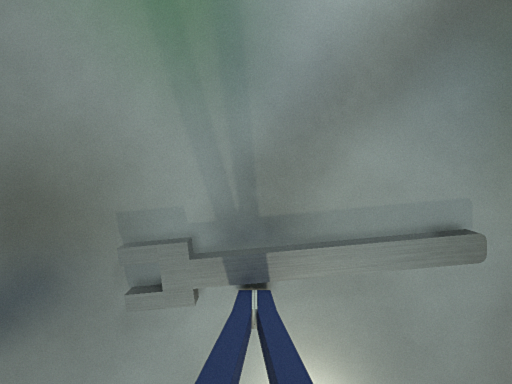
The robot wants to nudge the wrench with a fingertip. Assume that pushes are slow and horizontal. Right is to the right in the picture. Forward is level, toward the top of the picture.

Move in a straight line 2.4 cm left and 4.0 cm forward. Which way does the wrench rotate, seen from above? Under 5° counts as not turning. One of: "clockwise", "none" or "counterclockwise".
clockwise
